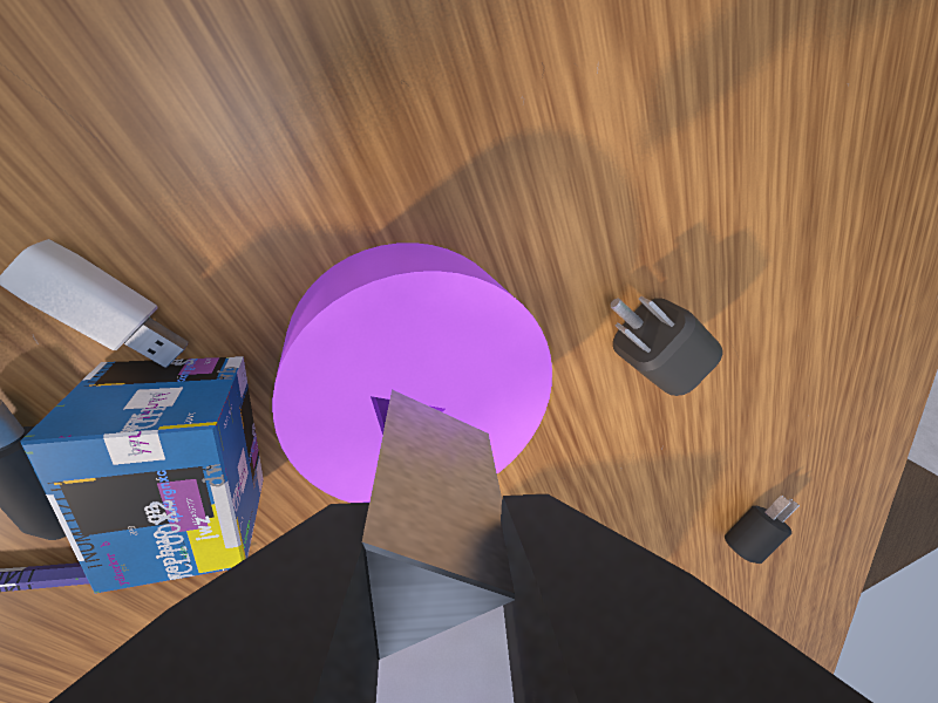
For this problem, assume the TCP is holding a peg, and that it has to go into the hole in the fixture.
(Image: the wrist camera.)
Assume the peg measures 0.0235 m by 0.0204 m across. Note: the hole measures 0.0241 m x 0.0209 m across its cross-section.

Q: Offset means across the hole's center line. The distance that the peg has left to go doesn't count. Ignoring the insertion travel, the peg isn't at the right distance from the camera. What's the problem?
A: It's too close to the camera.
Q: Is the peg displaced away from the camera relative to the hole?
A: No
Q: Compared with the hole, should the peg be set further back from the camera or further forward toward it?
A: Further back
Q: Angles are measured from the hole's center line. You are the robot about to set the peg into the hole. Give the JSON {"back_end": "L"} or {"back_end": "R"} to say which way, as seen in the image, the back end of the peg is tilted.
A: {"back_end": "L"}
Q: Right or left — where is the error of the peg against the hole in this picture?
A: Right
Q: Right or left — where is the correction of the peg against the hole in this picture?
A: Left
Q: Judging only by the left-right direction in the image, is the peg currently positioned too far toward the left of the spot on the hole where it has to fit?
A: No
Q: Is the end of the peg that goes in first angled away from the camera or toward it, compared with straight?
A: away
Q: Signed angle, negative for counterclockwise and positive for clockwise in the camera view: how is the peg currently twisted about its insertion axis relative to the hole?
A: 9°
